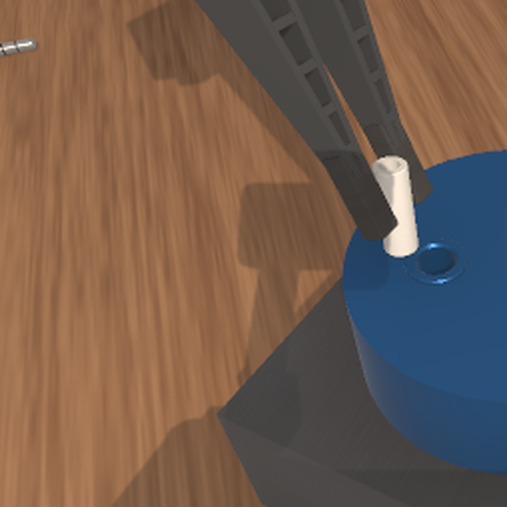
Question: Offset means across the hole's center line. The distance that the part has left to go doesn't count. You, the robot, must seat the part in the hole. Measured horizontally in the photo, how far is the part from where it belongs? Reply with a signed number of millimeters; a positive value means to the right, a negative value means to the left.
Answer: -10 mm

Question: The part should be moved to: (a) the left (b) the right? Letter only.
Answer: b

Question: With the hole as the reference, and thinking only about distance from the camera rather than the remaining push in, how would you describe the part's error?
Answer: Further from the camera than the target

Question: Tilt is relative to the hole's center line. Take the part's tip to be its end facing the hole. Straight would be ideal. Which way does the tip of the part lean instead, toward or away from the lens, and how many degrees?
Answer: Toward the lens, 7°

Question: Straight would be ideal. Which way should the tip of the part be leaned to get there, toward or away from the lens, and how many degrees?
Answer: Away from the lens, 7°

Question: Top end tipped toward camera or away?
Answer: away
